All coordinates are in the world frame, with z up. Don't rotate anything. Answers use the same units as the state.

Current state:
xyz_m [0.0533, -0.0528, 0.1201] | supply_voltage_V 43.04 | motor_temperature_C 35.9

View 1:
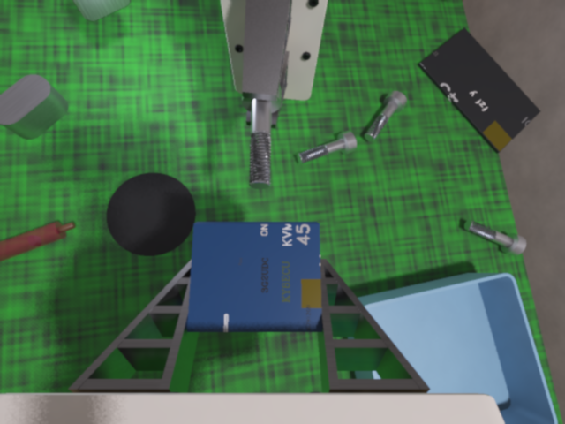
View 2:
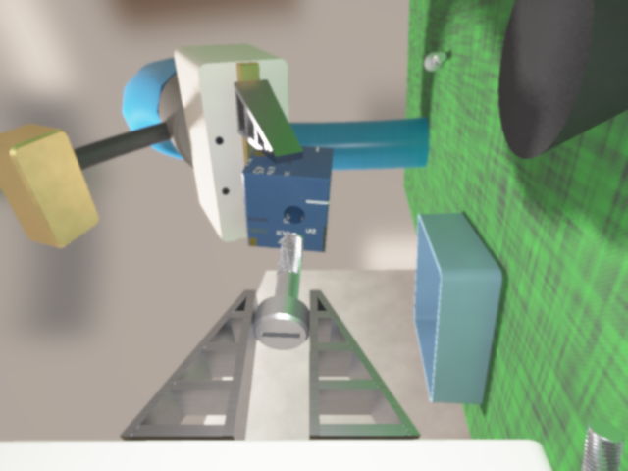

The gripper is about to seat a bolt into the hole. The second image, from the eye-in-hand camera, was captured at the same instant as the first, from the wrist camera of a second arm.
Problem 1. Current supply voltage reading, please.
43.04 V
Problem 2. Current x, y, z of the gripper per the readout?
[0.0533, -0.0528, 0.1201]
